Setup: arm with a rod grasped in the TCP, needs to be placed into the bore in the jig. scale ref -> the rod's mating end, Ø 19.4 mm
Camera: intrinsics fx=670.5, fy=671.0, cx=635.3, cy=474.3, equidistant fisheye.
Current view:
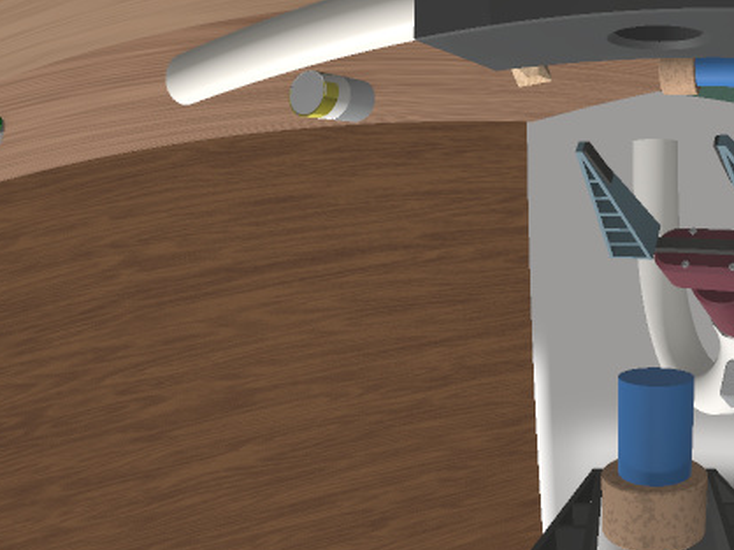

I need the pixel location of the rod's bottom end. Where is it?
[656, 376]
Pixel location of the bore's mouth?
[658, 38]
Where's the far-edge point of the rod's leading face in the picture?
[656, 367]
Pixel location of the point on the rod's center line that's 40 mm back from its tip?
[653, 519]
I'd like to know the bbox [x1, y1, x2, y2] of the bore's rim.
[614, 27, 703, 48]
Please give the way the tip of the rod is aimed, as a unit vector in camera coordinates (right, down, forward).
[0.01, -0.92, -0.39]
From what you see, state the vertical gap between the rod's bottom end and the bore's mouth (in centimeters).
8.48 cm
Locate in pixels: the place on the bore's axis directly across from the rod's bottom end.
[657, 375]
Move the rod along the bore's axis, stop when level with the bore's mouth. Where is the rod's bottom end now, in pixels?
[657, 37]
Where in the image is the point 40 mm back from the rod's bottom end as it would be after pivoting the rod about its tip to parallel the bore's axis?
[654, 518]
